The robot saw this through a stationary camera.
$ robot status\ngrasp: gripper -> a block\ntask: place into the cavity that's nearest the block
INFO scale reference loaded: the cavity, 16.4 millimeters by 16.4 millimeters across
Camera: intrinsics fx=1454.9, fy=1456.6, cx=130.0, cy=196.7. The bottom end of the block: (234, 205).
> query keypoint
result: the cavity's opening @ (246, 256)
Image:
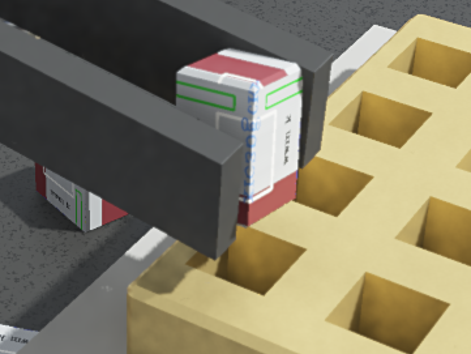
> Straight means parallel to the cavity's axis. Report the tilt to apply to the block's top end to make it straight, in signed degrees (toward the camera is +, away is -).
+12°

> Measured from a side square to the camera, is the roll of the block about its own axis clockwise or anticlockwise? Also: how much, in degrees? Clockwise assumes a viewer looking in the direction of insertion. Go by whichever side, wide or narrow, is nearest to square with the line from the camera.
Clockwise, 32°

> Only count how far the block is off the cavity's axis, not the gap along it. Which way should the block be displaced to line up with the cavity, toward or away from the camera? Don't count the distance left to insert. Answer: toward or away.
toward

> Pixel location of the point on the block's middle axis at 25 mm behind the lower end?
(240, 72)

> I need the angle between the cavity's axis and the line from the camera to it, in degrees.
52°

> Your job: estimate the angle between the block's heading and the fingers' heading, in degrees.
77°

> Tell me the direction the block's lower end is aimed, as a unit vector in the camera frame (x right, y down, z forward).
[-0.01, 0.92, 0.40]

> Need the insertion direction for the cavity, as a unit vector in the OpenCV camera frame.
[-0.01, 0.82, 0.58]

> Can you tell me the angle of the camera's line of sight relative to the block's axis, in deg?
66°

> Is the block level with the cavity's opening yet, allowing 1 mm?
No

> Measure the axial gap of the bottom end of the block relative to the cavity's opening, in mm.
10 mm

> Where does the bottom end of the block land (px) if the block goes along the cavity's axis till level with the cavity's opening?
(232, 249)

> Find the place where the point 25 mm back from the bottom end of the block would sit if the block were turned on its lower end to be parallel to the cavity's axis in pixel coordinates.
(241, 85)
